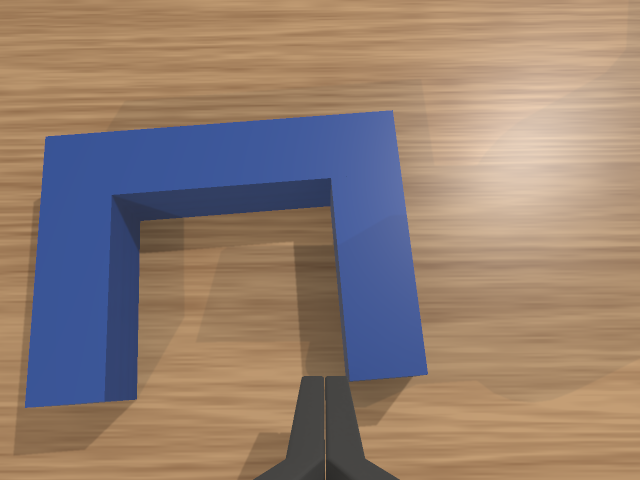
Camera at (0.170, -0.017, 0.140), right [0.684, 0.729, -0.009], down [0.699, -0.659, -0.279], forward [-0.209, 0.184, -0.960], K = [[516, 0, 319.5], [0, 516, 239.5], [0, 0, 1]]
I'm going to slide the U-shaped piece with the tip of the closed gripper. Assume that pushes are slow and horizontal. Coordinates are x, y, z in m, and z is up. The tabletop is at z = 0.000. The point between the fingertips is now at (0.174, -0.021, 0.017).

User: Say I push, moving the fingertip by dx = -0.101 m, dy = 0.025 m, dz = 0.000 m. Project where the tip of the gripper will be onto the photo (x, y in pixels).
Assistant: (139, 70)

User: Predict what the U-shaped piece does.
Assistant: It slides along with almost no turn.

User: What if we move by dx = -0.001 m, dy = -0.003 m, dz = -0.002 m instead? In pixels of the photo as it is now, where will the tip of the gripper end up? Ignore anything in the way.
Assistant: (311, 423)

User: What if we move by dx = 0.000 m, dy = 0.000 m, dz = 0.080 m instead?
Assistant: (325, 467)

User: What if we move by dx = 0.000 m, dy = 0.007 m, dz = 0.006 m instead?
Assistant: (347, 396)

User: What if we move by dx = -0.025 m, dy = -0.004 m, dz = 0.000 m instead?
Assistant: (239, 348)

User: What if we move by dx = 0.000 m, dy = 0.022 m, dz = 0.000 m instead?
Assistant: (394, 347)

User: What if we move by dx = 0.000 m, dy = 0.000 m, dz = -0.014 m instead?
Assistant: (324, 414)
